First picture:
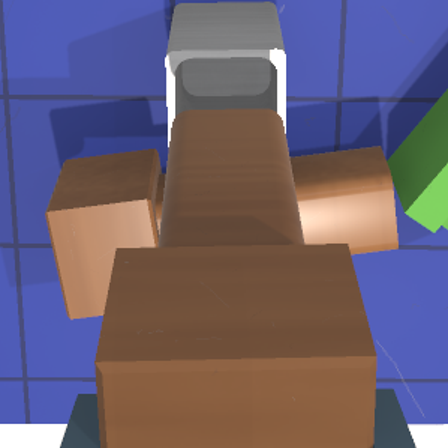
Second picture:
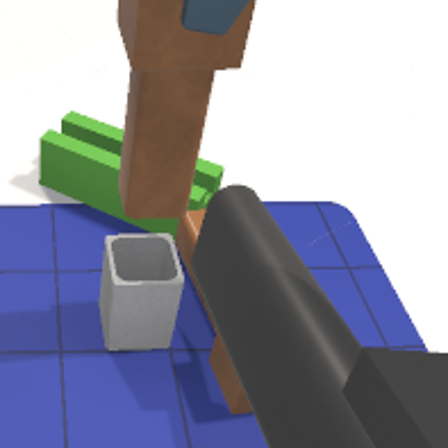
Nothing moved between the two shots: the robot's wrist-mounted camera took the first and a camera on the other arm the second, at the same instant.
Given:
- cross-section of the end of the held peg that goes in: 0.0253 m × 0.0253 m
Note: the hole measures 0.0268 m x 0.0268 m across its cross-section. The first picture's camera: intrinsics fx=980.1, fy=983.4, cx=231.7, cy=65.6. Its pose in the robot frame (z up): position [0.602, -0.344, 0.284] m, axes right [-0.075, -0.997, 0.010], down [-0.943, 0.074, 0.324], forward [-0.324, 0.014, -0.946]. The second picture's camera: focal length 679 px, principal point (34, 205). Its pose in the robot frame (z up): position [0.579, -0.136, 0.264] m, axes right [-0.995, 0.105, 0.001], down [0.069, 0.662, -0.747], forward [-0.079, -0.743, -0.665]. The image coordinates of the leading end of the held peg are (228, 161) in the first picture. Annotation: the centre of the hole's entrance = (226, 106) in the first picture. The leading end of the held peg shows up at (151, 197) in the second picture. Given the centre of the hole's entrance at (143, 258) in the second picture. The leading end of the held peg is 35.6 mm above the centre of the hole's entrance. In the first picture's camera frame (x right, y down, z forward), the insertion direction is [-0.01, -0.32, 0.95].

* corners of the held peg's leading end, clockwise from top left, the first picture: (170, 110), (284, 108), (283, 210), (174, 213)
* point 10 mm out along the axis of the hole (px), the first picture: (226, 121)
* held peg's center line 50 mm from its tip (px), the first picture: (231, 279)
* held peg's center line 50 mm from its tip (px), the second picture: (167, 92)
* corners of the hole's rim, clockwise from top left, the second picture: (109, 238), (167, 236), (179, 279), (117, 281)
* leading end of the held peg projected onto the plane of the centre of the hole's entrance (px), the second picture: (142, 258)
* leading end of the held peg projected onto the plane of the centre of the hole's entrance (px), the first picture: (227, 104)
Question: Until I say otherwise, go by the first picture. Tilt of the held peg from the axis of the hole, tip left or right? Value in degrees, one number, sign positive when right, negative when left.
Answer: 0
